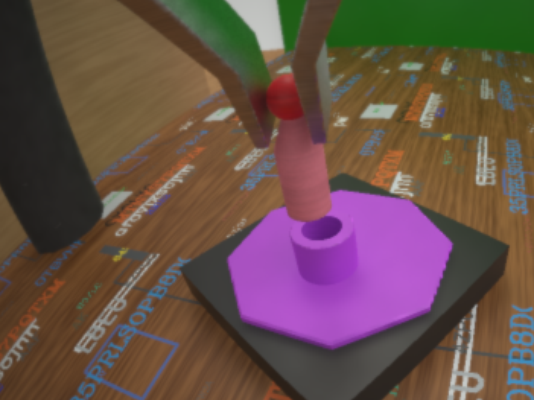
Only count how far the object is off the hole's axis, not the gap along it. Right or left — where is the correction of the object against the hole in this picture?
Right
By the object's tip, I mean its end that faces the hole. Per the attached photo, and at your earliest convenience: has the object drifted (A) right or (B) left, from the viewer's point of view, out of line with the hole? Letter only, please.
B
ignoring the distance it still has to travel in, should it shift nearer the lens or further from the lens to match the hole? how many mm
further from the lens, 13 mm
